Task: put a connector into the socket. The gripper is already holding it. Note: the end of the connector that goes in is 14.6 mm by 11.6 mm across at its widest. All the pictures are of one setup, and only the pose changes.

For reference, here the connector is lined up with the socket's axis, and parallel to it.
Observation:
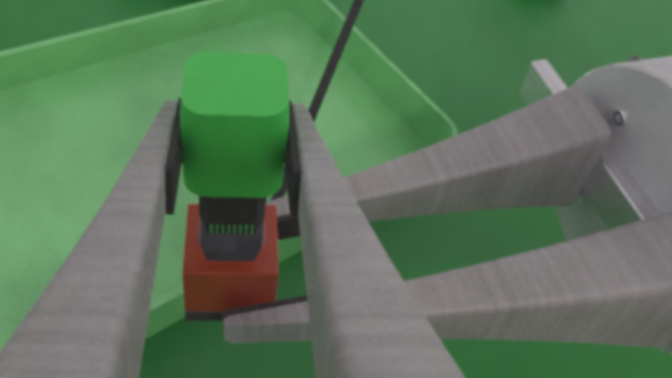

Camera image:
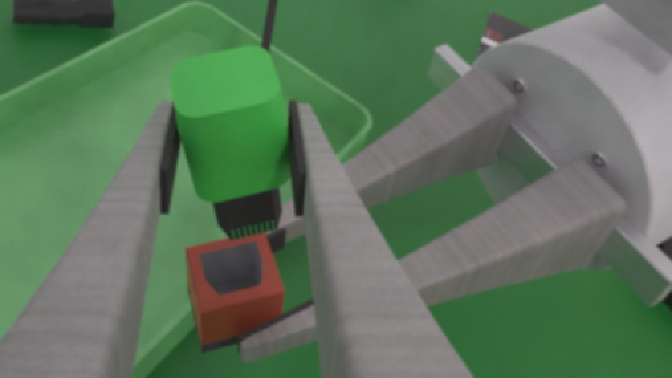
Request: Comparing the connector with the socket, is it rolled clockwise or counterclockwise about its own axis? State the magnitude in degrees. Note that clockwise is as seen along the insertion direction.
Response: Clockwise, 4.2°
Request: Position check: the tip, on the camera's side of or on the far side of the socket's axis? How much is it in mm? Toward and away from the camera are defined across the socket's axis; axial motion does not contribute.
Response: Camera's side, 3.5 mm
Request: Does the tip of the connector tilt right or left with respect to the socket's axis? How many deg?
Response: Right, 8.5°
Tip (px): (249, 214)
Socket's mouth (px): (233, 268)

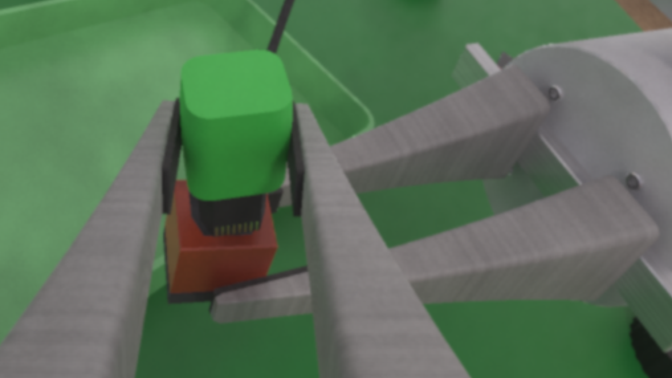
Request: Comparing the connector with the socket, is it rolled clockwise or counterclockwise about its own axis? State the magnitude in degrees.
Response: Counterclockwise, 1.9°
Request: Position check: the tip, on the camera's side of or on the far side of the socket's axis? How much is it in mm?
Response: Camera's side, 0.4 mm
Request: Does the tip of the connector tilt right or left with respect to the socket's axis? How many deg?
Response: Right, 8.6°
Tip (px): (232, 211)
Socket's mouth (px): (224, 211)

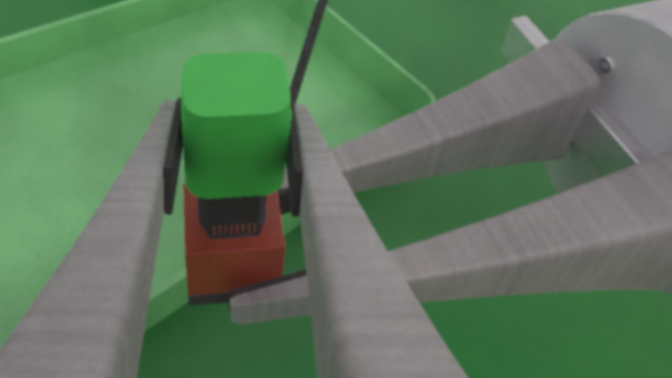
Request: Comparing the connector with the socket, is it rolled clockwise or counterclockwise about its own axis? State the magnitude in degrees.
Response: 0.0°
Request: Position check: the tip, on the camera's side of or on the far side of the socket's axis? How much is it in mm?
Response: 0.0 mm
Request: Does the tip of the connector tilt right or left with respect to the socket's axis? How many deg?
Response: Left, 0.4°
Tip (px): (232, 211)
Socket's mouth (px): (232, 213)

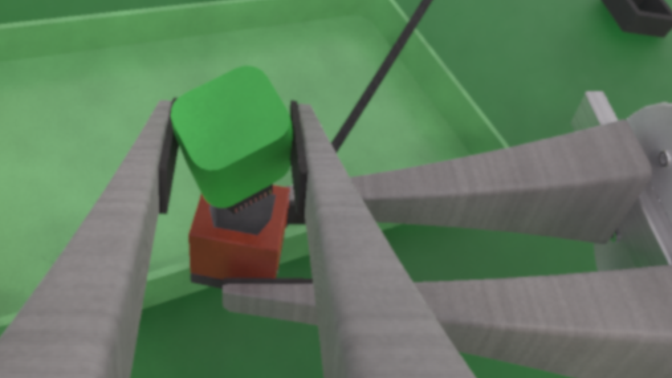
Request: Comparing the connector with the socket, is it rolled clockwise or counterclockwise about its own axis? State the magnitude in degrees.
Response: Counterclockwise, 39.4°
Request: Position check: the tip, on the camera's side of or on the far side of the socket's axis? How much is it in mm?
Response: Far side, 0.1 mm
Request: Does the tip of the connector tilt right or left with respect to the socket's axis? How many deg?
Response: Right, 3.6°
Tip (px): (242, 182)
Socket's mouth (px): (241, 209)

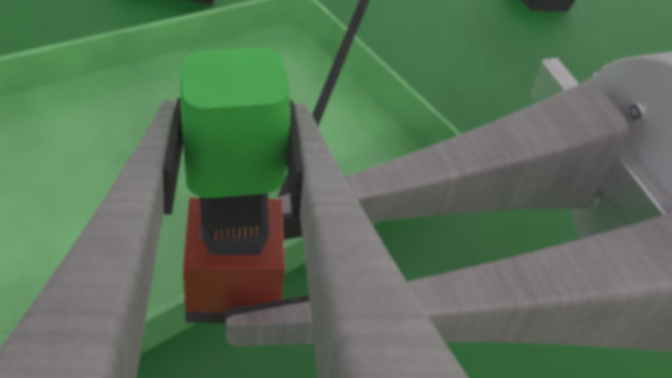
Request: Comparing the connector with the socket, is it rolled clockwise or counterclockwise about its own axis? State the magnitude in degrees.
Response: Counterclockwise, 6.4°
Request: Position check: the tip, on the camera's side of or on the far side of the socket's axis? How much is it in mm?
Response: Far side, 1.8 mm
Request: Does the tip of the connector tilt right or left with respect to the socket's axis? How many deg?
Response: Right, 1.0°
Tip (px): (233, 217)
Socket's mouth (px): (234, 230)

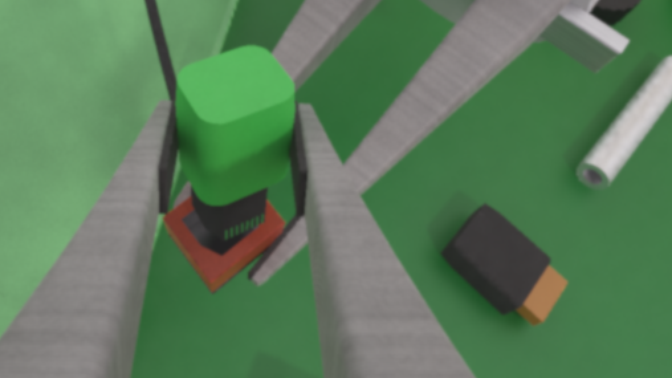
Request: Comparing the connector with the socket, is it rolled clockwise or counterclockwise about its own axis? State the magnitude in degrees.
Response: Clockwise, 11.1°
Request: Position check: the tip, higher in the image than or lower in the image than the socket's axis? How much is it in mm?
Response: Higher, 0.6 mm
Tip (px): (232, 211)
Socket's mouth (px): (224, 219)

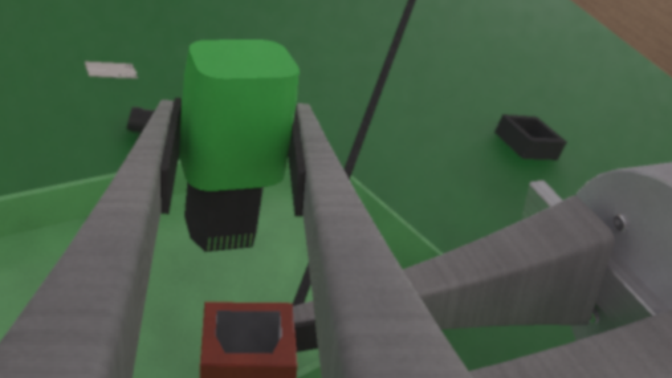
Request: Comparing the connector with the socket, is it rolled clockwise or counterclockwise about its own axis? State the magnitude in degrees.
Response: Counterclockwise, 14.6°
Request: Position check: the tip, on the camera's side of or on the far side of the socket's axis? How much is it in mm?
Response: Camera's side, 0.7 mm
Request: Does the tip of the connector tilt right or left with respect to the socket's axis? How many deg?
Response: Left, 4.5°
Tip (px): (222, 232)
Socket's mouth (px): (248, 331)
